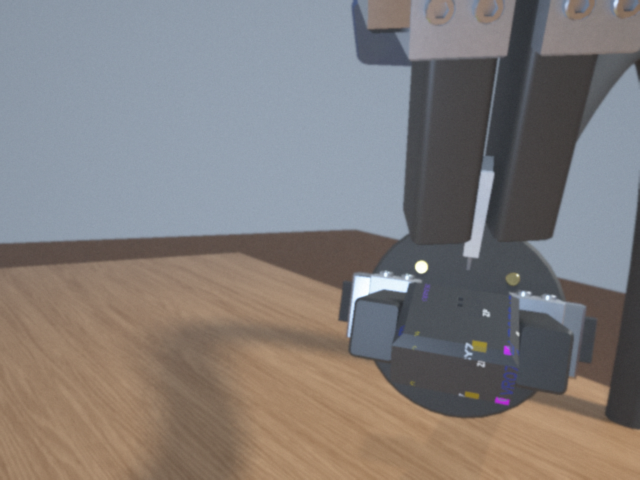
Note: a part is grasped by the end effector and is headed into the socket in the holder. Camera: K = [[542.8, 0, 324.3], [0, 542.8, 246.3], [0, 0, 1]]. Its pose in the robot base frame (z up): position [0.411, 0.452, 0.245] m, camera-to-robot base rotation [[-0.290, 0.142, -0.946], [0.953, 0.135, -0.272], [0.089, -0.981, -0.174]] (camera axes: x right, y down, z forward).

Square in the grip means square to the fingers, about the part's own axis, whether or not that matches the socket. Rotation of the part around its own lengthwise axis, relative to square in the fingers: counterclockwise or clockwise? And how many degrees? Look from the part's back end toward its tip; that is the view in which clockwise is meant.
Can't tell exactly from this view: somewhere between 33 degrees clockwise and 3 degrees clockwise. I'd look again from closer, or from another side.

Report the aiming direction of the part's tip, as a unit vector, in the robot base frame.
[-0.57, -0.03, -0.82]

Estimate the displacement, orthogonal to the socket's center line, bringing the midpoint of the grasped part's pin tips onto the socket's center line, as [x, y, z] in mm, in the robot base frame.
[-0.7, -0.9, 0.3]

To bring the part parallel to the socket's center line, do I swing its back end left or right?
Left

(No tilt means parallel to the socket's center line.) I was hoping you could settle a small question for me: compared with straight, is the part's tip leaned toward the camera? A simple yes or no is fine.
No

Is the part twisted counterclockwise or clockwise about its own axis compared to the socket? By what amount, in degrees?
Unclear from this view: somewhere between 20 degrees clockwise and 10 degrees counterclockwise. I'd look again from closer, or from another side.

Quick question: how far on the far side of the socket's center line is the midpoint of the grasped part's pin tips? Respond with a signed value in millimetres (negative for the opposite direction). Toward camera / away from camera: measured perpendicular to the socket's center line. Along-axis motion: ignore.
-0.7

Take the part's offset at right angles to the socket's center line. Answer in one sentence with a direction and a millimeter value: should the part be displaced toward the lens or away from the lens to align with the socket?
It should be displaced 0.7 mm away from the lens.

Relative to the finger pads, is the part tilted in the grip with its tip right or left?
Right

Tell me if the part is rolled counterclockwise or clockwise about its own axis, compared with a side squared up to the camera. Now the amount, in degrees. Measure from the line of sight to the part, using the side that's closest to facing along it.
Can't tell exactly from this view: somewhere between 13 degrees clockwise and 17 degrees counterclockwise. A closer look or another angle would help.

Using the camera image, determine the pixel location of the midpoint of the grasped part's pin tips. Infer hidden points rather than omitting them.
[468, 265]

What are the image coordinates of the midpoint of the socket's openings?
[460, 301]

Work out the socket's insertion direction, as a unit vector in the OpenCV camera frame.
[0.05, 0.82, 0.57]

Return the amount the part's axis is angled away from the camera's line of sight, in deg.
45 degrees

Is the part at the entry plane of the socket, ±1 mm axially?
No

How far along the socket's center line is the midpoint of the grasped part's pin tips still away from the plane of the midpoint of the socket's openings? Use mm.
12.9 mm

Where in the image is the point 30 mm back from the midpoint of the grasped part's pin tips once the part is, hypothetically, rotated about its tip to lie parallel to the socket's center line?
[482, 157]

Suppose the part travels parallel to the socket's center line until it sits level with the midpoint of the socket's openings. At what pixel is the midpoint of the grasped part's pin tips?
[463, 304]
